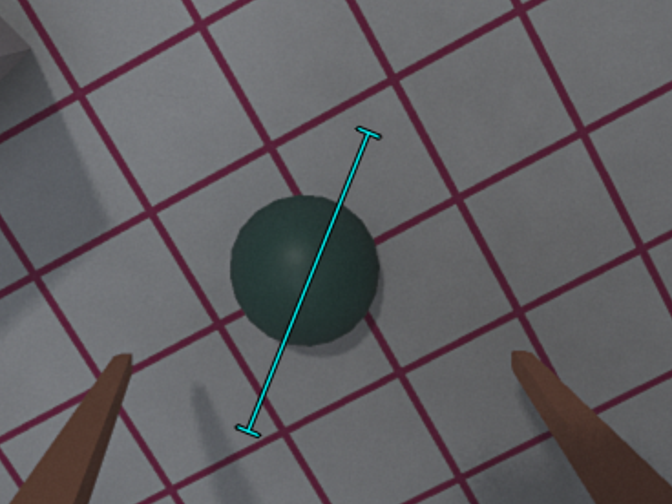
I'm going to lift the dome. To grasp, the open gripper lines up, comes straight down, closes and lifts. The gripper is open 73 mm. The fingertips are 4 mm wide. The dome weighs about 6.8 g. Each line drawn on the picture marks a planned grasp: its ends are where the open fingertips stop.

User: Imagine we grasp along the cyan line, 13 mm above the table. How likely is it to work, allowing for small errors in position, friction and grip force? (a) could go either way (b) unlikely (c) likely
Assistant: b
